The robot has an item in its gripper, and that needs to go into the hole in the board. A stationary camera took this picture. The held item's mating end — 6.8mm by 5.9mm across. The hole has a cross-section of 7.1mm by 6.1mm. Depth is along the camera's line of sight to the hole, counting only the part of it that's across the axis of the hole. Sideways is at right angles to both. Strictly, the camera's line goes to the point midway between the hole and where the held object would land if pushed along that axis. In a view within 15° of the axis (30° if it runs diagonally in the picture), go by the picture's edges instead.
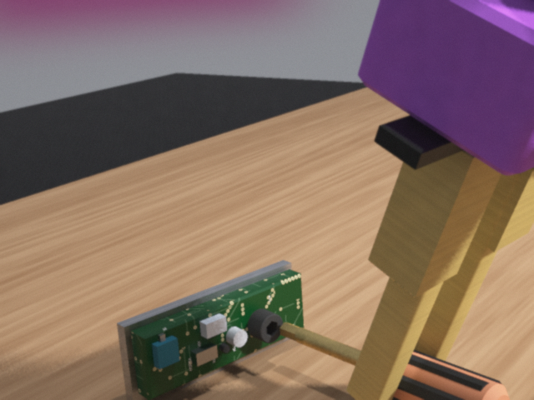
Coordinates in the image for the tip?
[284, 328]
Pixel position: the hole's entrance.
[272, 328]
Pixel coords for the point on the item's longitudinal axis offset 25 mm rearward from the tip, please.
[325, 345]
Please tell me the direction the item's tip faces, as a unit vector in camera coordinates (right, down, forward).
[-0.69, -0.17, 0.71]
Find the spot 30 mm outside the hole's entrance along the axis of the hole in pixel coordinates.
[319, 350]
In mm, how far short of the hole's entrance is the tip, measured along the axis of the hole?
1.8 mm
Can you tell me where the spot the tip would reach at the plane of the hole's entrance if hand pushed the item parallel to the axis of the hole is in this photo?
[281, 327]
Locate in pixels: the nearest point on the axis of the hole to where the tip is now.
[275, 330]
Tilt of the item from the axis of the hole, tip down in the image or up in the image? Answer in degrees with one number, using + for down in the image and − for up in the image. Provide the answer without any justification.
2
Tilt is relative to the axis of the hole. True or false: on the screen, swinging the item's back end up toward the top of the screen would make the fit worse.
True
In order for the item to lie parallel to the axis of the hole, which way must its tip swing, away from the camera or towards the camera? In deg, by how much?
2° away
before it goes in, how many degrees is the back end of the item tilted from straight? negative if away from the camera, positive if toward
-2°
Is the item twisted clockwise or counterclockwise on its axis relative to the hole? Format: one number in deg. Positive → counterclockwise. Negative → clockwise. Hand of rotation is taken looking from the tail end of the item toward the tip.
1
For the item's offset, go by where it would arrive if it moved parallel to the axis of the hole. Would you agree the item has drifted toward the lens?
No
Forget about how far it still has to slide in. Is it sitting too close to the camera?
No
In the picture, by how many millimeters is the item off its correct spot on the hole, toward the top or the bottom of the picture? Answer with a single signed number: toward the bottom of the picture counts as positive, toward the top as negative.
-2.2 mm
